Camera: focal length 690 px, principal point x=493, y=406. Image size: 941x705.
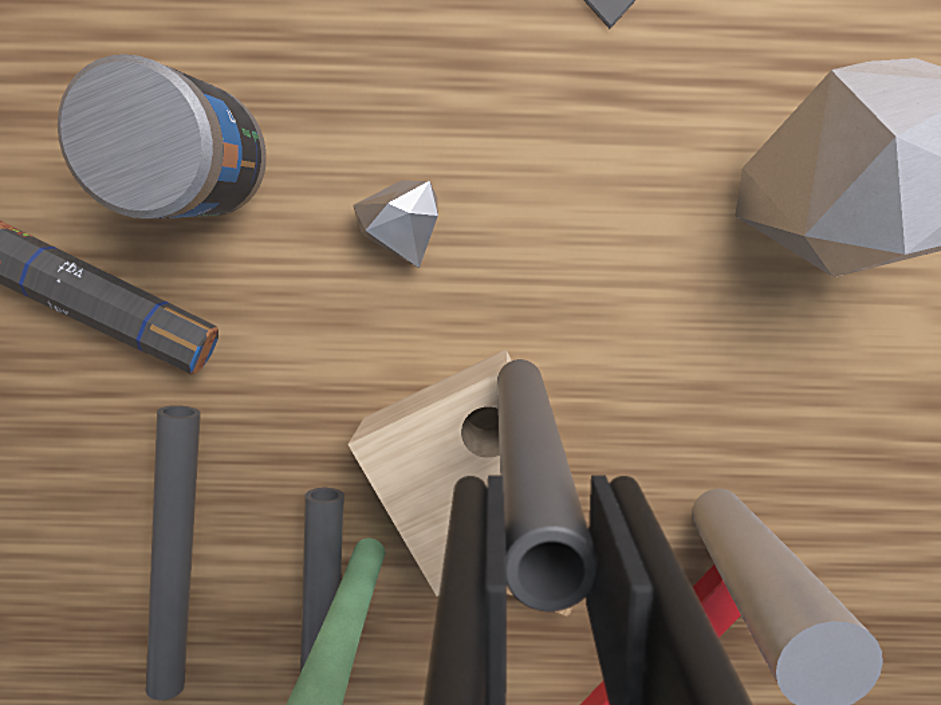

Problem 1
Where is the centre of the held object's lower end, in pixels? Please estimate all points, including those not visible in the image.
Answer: x=519, y=381
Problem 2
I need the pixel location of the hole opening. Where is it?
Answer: x=488, y=432
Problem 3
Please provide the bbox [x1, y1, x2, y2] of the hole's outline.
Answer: [461, 406, 515, 457]
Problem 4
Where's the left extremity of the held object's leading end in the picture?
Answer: x=497, y=382
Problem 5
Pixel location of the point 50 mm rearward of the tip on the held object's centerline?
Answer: x=528, y=432
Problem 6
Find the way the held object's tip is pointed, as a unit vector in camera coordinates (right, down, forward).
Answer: [0.00, -0.27, 0.96]
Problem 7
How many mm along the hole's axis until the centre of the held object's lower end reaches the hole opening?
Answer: 2.3 mm
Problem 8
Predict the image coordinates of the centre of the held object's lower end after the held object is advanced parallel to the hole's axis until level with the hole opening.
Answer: x=519, y=379
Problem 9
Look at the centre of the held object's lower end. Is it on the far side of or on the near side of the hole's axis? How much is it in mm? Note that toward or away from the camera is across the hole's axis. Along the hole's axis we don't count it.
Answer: near side, 16.6 mm
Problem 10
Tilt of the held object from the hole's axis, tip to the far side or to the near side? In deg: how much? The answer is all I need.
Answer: 0°
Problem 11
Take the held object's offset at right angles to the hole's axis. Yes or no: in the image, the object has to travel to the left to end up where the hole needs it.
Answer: Yes
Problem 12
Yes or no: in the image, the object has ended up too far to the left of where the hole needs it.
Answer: No
